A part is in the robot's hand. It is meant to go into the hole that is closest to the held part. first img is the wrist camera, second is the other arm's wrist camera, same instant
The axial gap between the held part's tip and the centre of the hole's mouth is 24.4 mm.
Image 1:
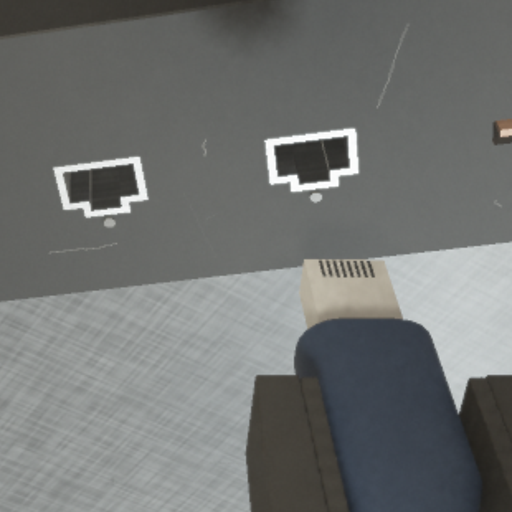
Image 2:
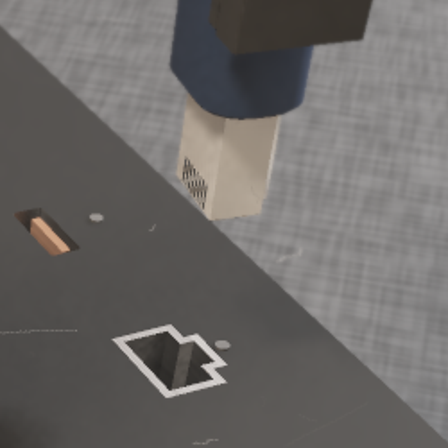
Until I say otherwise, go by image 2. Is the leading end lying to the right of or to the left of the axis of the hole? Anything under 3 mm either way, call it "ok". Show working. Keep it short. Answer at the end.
Leading end at (217, 195), hole at (168, 360)
Gap along the axis ≈ 24.4 mm
Pushed straight in, it lands at (185, 353)
Its miss has a component of 15.4 px right
Scale that way ≈ 7.5 px/mm
Offset = 15.4 / 7.5 = 2.1 mm
Answer: ok
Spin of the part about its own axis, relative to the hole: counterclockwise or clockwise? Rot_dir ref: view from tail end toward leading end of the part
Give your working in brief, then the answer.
Across its leading end, its midline runs from (184, 200) to (250, 191)
Matched to the hole, that would run from (187, 203) to (247, 188)
So it's rolled about 11° clockwise
Answer: Clockwise
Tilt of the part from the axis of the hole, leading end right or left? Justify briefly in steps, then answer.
Leading end at (217, 195)
10 mm back along its center line: (228, 122)
If it were straight, that would be at (231, 123)
The difference has a component of 3.0 px left
At about 8.34 px/mm, that's 3.0 / 8.34 = 0.4 mm
Its tail end leans asin(0.4 / 10) = 2° that way, so its leading end points right
Answer: Right
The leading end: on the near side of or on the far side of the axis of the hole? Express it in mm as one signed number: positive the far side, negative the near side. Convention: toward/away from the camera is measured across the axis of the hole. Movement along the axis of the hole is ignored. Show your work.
Image 2: leading end at (217, 195), hole at (168, 360)
Image 1: leading end at (340, 275), hole at (312, 156)
Let g be the gap along the axis, d the offset away from image 2's camera, and s the offset to the right in image 2
s ≈ 2.1 mm
In image 2 it looks 21.2 mm out along the axis: 0.82 g + 0.58 d = 21.2
In image 1 it looks 0.2 mm across the axis (right is positive): 0.72 d - 0.69 s = 0.2
Solving: g = 24.2 mm, d = 2.3 mm
Answer: +2.3
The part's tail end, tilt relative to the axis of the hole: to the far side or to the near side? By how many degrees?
0°
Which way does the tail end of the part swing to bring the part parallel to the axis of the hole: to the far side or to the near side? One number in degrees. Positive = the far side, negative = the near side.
0
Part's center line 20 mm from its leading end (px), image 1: (369, 378)
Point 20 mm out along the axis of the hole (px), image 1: (331, 240)
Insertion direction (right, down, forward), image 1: [0.03, -0.56, 0.83]
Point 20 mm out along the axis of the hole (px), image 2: (193, 232)
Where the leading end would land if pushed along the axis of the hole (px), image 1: (316, 170)
